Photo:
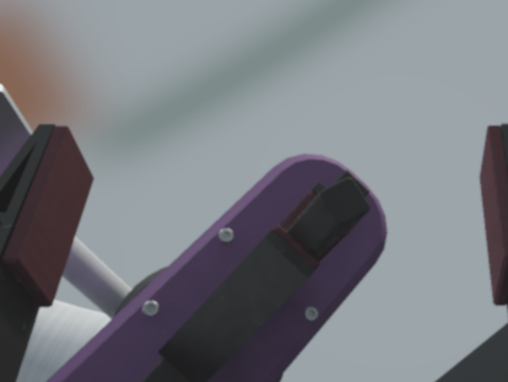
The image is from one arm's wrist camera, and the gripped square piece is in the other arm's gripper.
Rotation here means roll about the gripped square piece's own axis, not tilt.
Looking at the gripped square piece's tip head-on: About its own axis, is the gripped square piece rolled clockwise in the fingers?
Yes
